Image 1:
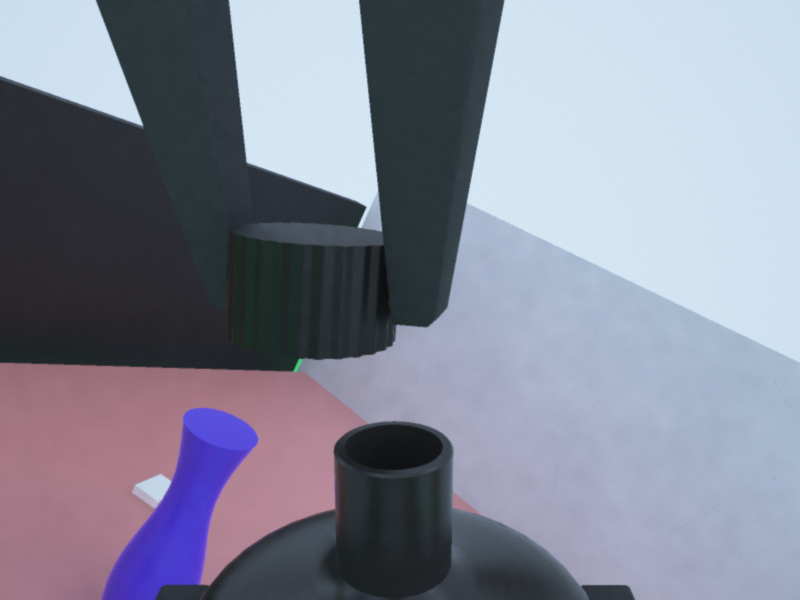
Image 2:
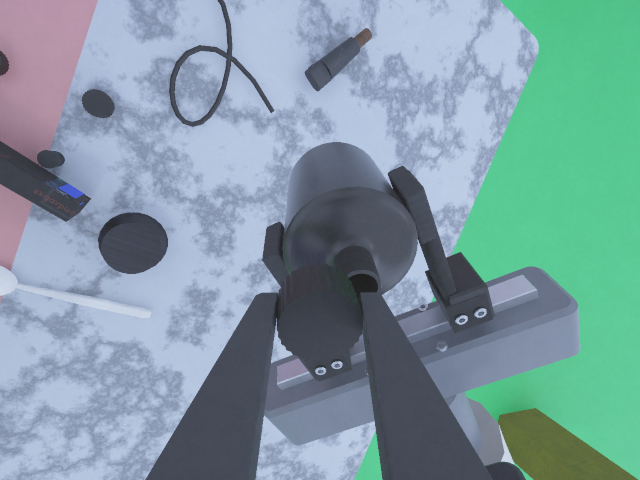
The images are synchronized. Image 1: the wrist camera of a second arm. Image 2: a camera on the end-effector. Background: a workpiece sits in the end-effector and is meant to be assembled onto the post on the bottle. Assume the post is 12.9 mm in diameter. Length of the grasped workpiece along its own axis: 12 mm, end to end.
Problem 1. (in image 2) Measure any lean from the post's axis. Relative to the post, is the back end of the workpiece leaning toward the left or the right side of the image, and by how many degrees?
Toward the right side, 3 degrees
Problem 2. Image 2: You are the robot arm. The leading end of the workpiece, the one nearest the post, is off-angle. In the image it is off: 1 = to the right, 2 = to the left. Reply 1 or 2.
2
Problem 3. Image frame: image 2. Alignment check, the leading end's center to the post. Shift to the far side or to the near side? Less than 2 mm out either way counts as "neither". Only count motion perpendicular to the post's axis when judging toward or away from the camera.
far side
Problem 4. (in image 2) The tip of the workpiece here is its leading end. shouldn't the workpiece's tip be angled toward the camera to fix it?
yes
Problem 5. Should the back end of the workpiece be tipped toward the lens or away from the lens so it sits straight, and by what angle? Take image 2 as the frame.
Away from the lens, 4°
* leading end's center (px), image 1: [311, 334]
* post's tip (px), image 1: [393, 445]
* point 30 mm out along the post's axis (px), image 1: [392, 163]
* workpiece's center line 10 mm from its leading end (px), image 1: [315, 251]
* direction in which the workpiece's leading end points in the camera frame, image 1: [-0.07, 0.98, 0.20]
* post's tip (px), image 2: [360, 288]
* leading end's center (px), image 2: [316, 297]
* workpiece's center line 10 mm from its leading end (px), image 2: [320, 321]
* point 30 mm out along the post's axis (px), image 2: [381, 374]
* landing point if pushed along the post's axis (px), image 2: [315, 276]
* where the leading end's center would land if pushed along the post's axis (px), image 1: [314, 407]
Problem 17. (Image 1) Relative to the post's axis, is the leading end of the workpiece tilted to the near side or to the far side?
near side
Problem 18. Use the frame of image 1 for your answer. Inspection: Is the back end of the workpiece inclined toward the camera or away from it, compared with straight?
The back end is inclined 2° away from the camera.
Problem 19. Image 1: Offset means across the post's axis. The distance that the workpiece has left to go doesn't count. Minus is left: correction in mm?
9 mm
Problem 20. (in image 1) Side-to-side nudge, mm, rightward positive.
9 mm
